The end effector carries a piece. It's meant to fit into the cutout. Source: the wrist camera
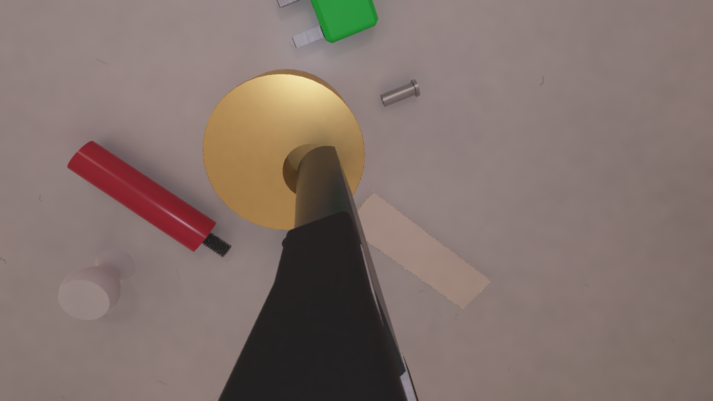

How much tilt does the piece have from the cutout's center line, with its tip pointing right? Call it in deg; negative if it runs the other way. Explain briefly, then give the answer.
Tip at (327, 174)
30 mm back along its center line: (330, 197)
If it were straight, that would be at (330, 196)
The difference has a component of 0.7 px right
At about 2.43 px/mm, that's 0.7 / 2.43 = 0.3 mm
Its tail end leans asin(0.3 / 30) = 1° that way, so its tip points left
Final answer: -1

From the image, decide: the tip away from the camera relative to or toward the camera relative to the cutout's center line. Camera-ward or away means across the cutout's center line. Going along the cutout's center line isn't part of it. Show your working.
Tip at (327, 174), cutout at (311, 171)
Gap along the axis ≈ 16.1 mm
Pushed straight in, it lands at (325, 165)
Its miss has a component of 4.9 px toward the camera
Scale that way ≈ 1.86 px/mm
Offset = 4.9 / 1.86 = 2.6 mm
Final answer: Toward

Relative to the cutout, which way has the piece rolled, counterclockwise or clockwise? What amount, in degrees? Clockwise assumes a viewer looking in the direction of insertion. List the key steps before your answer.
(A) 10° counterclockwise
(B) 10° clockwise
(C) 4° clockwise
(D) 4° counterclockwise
Across its tip, its midline runs from (305, 182) to (349, 167)
Matched to the cutout, that would run from (305, 184) to (348, 165)
So it's rolled about 4° clockwise
Final answer: C
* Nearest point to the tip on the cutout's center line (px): (311, 181)
